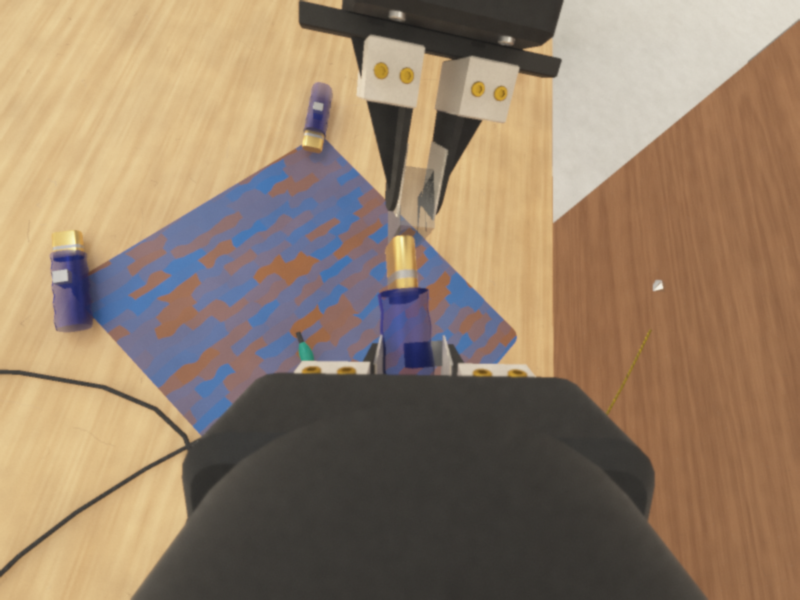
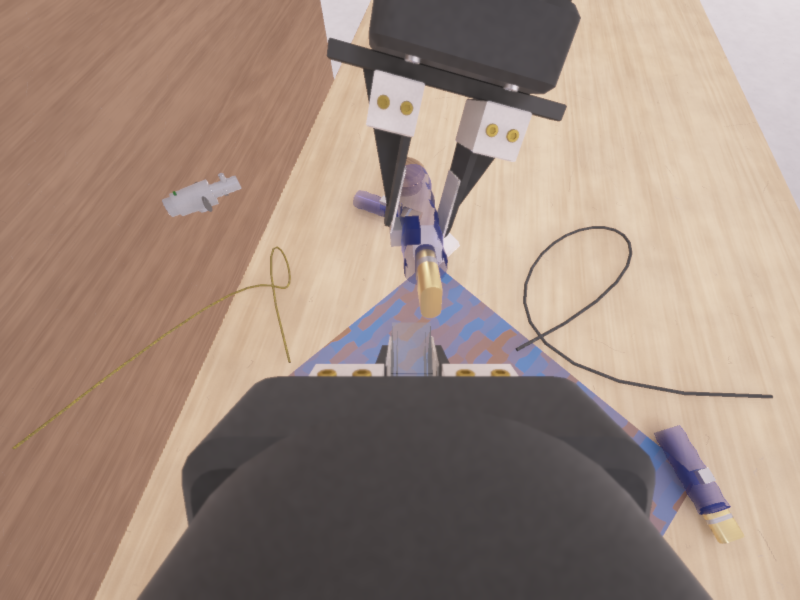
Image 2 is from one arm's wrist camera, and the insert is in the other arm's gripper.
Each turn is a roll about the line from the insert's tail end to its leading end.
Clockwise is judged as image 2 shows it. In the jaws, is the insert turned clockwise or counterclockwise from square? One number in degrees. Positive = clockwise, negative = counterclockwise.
-16
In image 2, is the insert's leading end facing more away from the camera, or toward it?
Toward
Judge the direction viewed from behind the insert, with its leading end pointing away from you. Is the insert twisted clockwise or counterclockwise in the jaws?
Clockwise
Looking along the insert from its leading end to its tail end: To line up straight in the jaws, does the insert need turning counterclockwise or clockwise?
Clockwise
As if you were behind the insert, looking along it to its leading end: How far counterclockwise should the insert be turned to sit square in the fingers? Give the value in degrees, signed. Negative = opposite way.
+16
